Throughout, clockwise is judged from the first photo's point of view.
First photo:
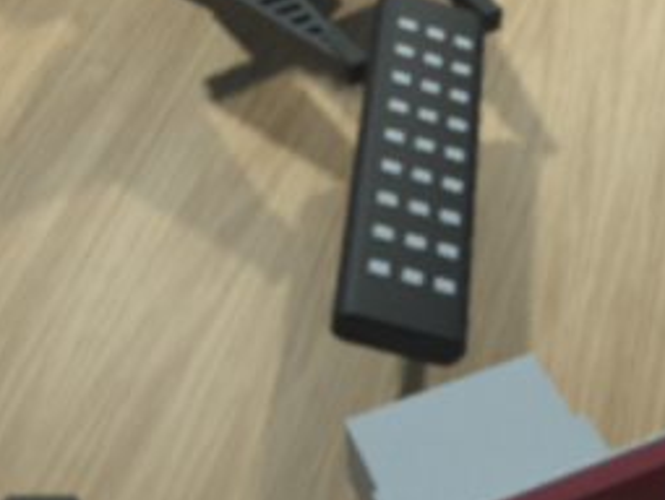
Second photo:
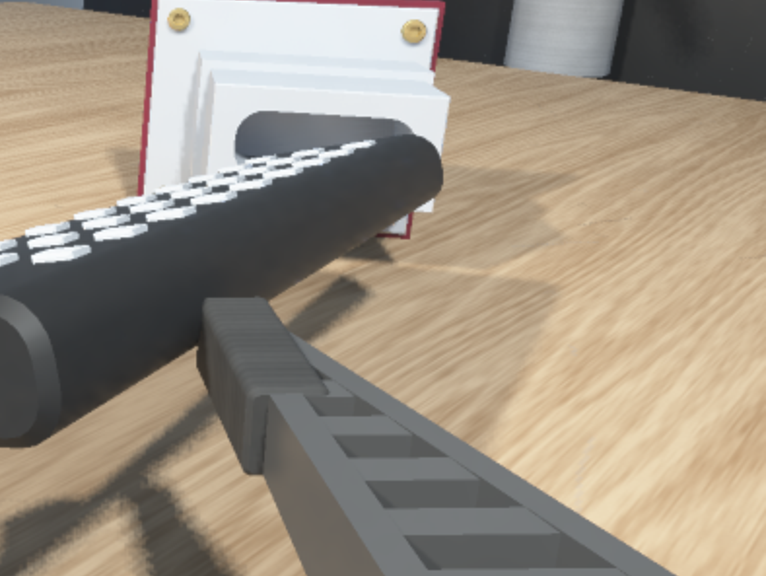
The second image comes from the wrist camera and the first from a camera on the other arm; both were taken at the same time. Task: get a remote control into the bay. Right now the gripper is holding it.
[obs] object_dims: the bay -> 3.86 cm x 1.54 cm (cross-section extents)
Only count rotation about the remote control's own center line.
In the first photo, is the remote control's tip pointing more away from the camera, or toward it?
Toward

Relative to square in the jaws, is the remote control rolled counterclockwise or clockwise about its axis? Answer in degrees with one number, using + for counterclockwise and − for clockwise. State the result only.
-13.3
